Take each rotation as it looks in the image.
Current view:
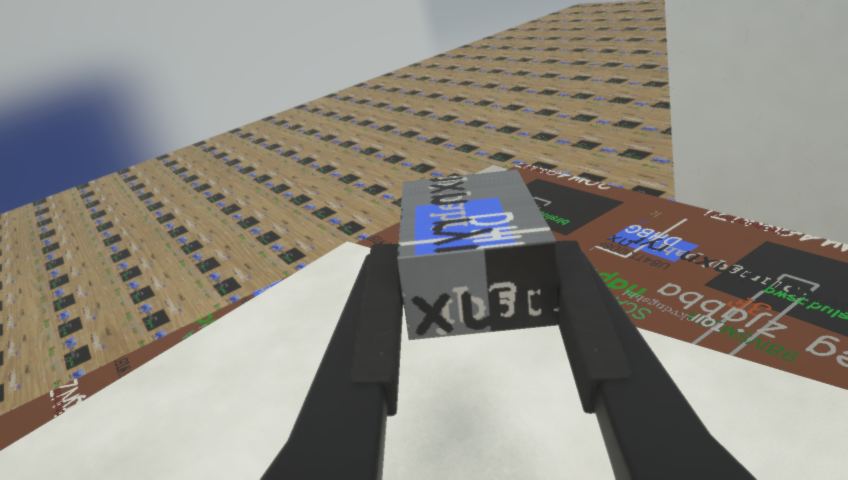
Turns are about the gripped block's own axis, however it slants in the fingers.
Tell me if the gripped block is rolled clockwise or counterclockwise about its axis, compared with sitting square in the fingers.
Counterclockwise
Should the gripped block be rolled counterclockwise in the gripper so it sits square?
No
